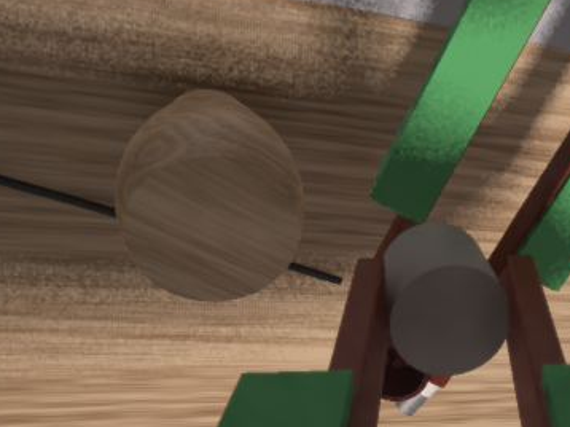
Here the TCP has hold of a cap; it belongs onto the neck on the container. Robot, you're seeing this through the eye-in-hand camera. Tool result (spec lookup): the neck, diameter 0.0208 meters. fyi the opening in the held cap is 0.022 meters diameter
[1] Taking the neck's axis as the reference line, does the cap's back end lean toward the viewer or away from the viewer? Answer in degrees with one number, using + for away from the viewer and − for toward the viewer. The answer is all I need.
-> -2

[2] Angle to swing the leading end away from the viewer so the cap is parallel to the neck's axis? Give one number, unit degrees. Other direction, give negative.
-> -2

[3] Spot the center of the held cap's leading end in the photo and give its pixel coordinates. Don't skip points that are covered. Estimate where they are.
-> [433, 272]

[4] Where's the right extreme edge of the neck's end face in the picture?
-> [428, 375]

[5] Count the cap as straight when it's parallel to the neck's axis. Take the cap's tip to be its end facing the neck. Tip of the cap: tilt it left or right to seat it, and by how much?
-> Right by 8°

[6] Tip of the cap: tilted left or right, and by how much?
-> Left by 8°

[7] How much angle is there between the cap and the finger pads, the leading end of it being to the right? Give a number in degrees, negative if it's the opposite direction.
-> -8

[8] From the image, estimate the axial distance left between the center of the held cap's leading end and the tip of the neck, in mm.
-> 25

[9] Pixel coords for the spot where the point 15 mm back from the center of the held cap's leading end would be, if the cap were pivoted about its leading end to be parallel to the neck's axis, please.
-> [432, 299]

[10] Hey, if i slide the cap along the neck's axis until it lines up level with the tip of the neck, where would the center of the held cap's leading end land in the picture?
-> [433, 235]

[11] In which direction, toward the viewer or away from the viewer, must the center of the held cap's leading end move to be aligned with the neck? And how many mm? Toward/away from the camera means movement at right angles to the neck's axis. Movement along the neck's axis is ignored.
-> 44 mm away

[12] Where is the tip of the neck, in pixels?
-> [395, 372]

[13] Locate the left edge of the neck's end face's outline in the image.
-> [361, 370]
